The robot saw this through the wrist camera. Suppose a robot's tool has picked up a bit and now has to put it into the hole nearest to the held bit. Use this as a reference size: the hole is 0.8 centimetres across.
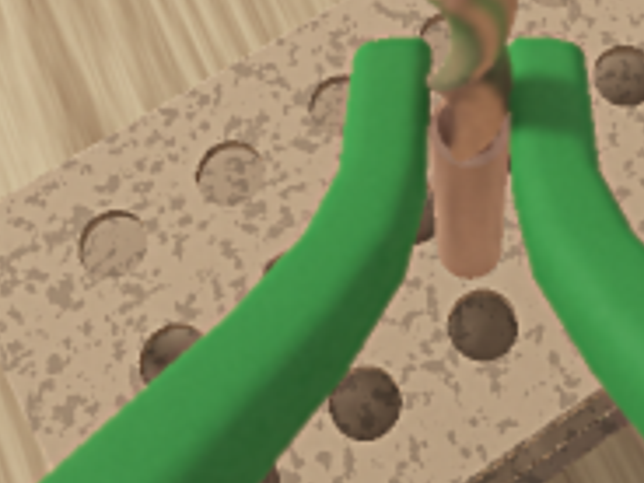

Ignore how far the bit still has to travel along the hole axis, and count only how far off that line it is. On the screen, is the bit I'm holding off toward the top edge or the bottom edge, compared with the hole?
top

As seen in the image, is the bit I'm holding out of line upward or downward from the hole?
upward

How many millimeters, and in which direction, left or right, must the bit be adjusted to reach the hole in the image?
1 mm, right

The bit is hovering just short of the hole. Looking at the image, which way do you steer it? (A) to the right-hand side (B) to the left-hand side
A

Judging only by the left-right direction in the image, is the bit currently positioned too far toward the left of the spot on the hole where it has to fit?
Yes
